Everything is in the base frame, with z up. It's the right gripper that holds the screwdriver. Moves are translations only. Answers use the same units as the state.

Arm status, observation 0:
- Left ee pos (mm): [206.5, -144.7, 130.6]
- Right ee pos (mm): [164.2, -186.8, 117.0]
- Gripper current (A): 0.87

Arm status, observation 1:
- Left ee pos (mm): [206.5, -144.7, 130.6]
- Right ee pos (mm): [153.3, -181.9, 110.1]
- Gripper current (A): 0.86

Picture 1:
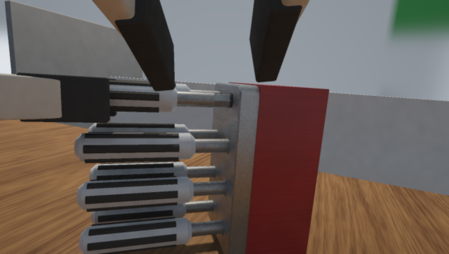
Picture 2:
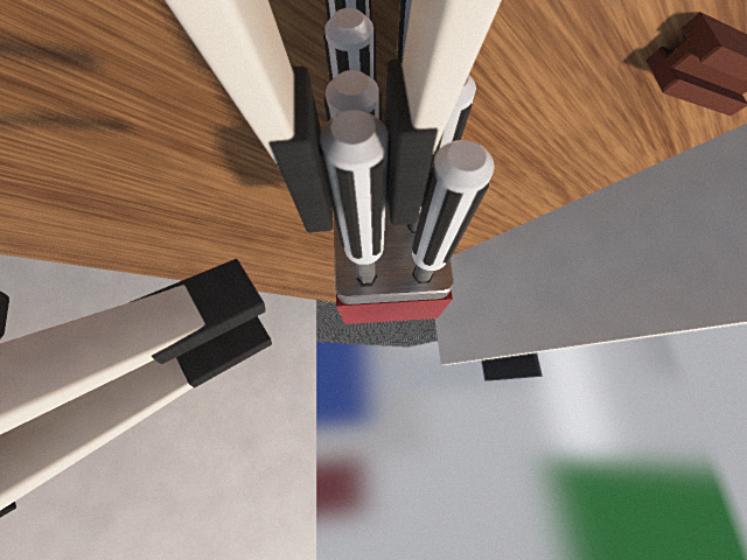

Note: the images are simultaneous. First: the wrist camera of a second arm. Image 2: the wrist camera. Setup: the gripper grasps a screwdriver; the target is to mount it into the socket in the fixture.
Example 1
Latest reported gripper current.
0.86 A

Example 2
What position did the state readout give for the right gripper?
[153.3, -181.9, 110.1]
